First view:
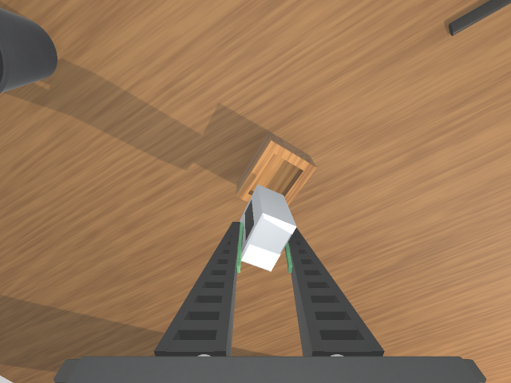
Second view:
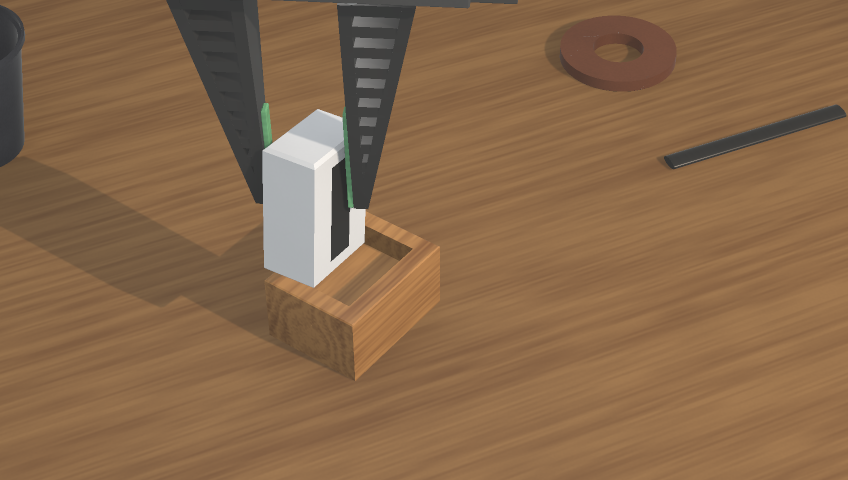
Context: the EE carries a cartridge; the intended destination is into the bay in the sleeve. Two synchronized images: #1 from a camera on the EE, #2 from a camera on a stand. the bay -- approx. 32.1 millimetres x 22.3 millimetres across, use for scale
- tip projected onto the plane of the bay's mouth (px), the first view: (260, 198)
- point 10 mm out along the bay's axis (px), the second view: (351, 238)
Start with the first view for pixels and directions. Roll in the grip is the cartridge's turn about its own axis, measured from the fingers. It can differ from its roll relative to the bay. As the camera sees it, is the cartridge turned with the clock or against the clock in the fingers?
with
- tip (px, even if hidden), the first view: (260, 208)
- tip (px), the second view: (314, 257)
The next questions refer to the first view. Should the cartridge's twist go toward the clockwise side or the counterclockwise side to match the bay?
clockwise
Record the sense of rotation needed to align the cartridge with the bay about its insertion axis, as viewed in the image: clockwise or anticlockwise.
clockwise
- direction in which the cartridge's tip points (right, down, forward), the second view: [-0.04, 0.82, 0.58]
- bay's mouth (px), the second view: (353, 262)
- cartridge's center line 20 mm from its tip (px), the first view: (263, 222)
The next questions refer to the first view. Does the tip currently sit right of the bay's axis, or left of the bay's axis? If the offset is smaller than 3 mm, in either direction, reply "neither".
left
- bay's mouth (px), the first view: (275, 182)
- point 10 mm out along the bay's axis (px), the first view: (276, 189)
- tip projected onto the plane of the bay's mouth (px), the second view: (316, 287)
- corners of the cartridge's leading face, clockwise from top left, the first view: (258, 185), (281, 195), (263, 228), (241, 220)
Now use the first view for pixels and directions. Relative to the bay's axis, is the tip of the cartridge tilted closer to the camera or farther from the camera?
farther
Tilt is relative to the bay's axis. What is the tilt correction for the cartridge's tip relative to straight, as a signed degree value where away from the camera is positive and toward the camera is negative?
-6°
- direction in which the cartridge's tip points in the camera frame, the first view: [-0.05, -0.35, 0.94]
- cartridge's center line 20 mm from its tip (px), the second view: (315, 202)
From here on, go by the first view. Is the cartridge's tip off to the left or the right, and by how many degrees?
The left, 3°
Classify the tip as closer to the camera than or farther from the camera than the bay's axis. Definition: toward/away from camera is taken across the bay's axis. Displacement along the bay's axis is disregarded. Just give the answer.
farther
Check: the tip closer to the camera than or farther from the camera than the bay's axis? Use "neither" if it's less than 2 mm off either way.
farther
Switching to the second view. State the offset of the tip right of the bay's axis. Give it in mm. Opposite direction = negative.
-11.5
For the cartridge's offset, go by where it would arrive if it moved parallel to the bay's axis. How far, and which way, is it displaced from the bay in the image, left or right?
11.5 mm left
